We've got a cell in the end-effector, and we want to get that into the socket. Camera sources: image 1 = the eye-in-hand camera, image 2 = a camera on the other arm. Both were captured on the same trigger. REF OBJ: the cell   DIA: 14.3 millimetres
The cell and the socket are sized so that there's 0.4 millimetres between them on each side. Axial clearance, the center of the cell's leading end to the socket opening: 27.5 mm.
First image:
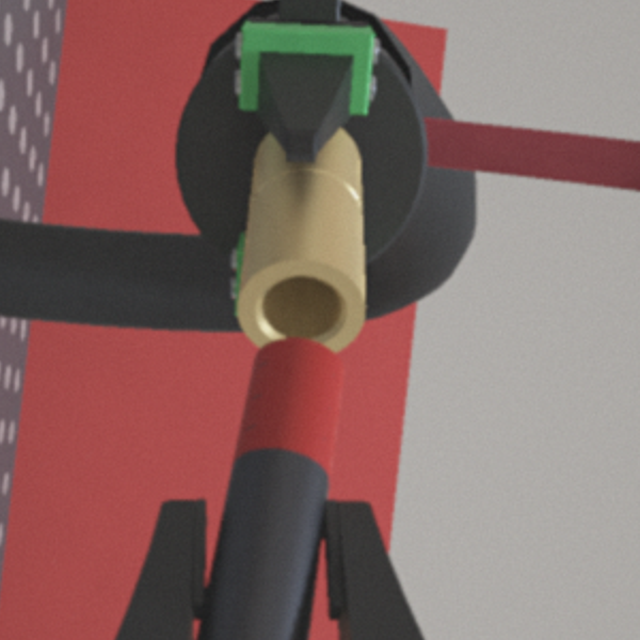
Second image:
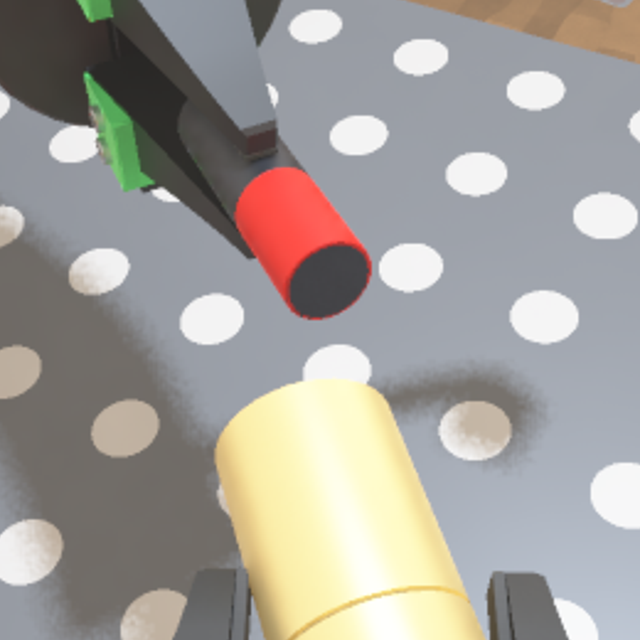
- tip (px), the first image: (298, 366)
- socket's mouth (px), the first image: (301, 312)
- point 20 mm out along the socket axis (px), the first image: (298, 386)
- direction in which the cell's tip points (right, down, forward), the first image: [0.16, -0.81, 0.57]
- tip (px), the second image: (329, 282)
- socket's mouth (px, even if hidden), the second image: (304, 440)
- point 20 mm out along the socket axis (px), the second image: (267, 332)
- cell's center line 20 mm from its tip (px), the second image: (279, 210)
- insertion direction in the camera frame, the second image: [0.29, 0.78, -0.56]
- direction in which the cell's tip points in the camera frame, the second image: [0.41, 0.68, -0.60]
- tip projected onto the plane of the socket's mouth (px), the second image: (386, 422)
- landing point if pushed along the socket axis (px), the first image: (303, 262)
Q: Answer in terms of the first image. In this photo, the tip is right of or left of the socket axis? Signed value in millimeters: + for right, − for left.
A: 0.0
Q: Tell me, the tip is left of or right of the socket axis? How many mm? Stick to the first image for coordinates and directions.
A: 0.0 mm
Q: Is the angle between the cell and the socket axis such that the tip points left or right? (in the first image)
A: right
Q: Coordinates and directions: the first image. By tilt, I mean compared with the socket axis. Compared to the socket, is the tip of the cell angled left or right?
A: Right.
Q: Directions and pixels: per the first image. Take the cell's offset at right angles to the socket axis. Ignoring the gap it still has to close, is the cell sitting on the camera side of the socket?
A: Yes
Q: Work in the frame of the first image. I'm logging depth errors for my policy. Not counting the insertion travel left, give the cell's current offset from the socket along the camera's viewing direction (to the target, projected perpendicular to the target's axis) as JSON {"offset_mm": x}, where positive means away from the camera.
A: {"offset_mm": -11.4}
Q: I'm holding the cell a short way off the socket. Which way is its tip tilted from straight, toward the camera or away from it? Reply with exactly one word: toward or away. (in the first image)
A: toward
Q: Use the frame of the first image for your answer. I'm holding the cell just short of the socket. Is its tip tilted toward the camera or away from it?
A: Toward the camera.
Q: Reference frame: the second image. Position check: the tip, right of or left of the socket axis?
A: right
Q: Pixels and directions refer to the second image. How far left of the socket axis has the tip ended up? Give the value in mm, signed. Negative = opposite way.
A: -11.0
